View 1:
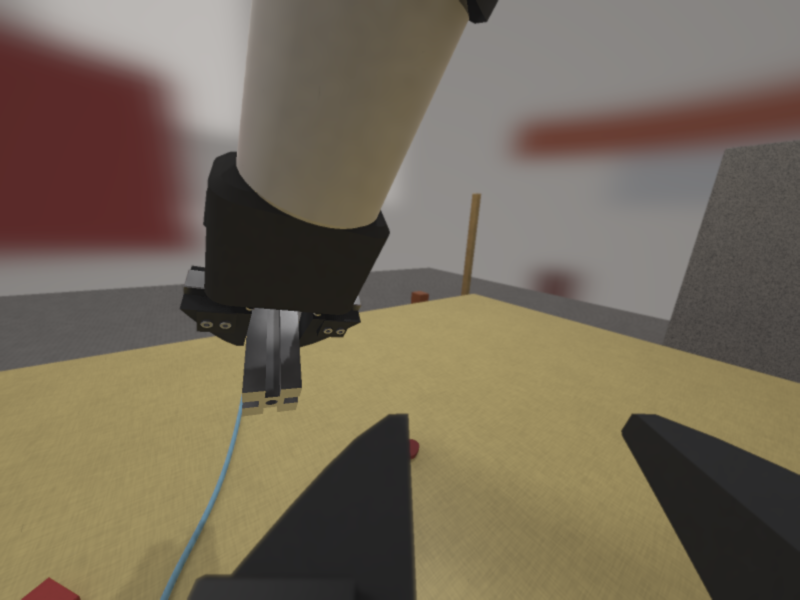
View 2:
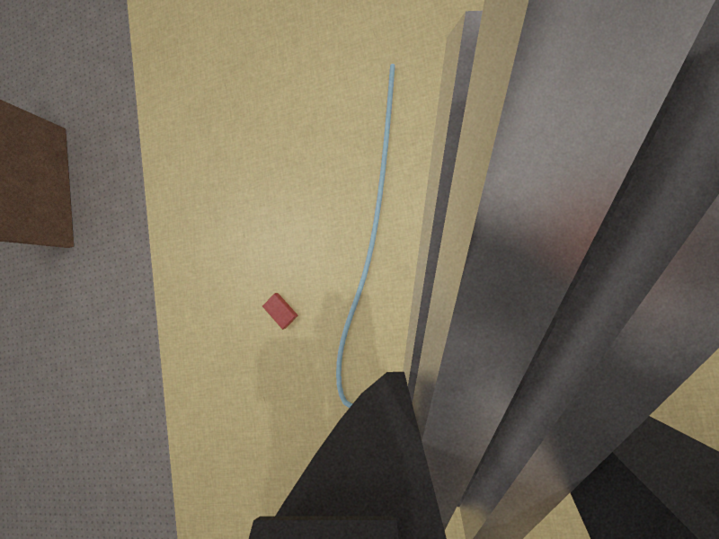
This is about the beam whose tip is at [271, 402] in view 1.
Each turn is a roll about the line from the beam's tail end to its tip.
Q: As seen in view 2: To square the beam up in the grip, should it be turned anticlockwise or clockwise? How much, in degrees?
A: 5° anticlockwise
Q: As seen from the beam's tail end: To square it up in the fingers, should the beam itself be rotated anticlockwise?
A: Yes
